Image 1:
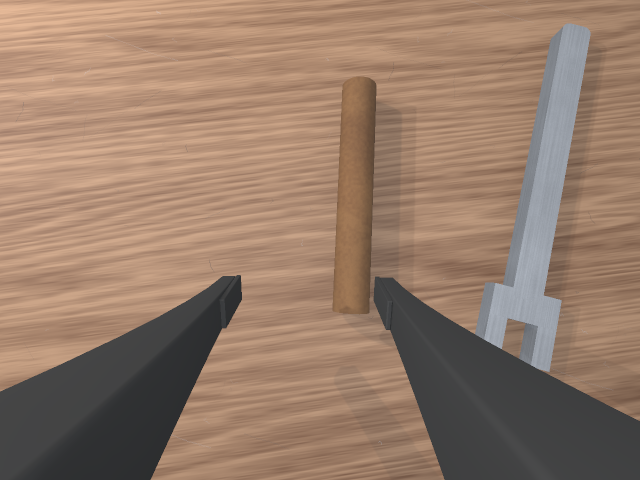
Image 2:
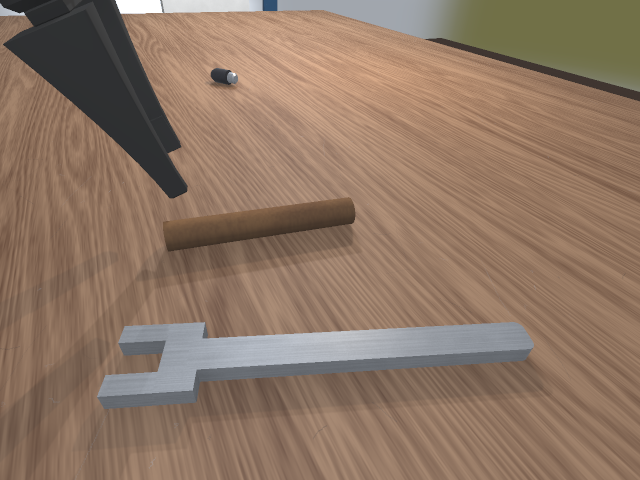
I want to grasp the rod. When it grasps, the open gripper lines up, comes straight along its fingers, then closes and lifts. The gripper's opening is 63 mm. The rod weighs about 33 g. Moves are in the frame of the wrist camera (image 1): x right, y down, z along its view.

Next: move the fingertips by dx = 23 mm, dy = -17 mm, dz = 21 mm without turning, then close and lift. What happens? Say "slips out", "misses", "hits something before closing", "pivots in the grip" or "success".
misses
